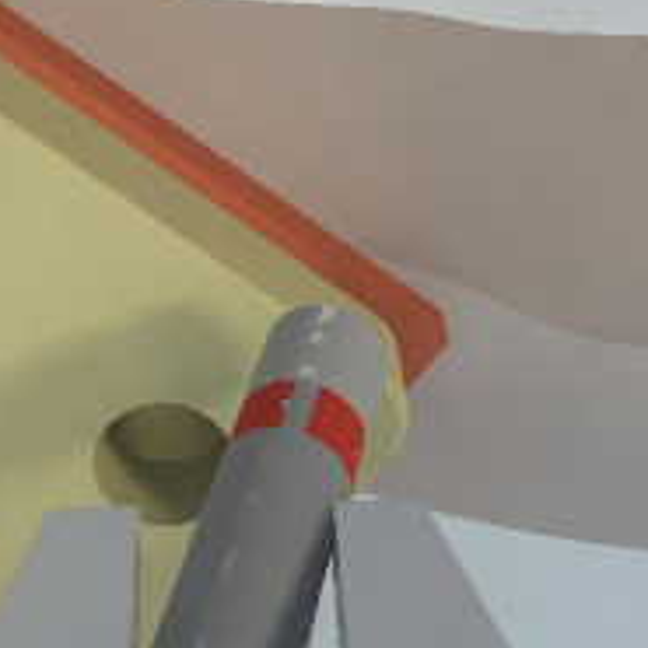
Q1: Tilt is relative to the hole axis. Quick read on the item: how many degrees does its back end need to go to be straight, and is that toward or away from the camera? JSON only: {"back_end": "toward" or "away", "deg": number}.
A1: {"back_end": "toward", "deg": 12}

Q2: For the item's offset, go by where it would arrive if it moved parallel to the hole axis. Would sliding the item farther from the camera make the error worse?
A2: No

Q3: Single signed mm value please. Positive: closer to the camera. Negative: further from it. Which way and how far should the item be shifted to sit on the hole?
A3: -15

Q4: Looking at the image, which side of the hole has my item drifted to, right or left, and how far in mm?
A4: Right, 15 mm

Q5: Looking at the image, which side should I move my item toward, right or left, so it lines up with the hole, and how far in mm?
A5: Left, 15 mm

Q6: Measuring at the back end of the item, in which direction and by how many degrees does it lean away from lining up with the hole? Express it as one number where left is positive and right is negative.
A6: +15°

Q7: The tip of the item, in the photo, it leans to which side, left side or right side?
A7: right

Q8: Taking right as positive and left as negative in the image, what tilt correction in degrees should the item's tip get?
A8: -15°
